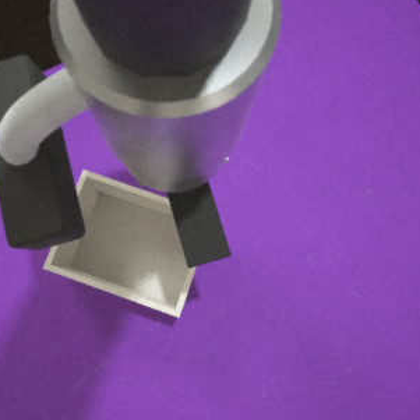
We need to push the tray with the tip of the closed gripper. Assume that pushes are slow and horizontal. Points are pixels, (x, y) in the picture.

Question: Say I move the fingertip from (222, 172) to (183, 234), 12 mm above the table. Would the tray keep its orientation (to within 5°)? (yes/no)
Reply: no
